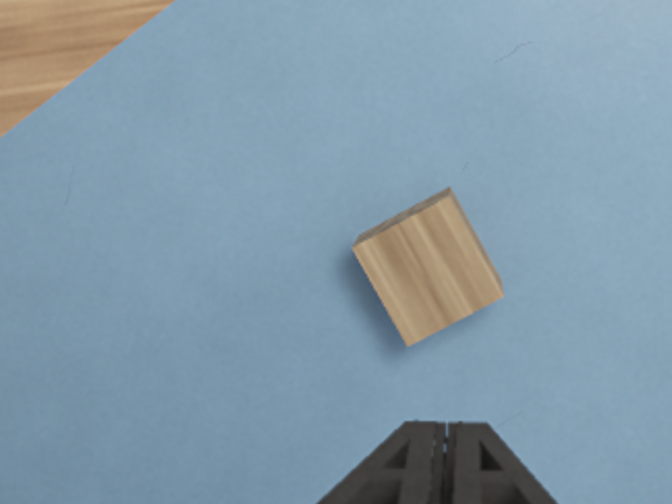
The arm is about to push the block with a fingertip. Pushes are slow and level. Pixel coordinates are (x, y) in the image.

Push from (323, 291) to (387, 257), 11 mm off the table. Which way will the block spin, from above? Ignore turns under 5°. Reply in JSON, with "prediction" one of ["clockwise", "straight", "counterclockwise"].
{"prediction": "clockwise"}
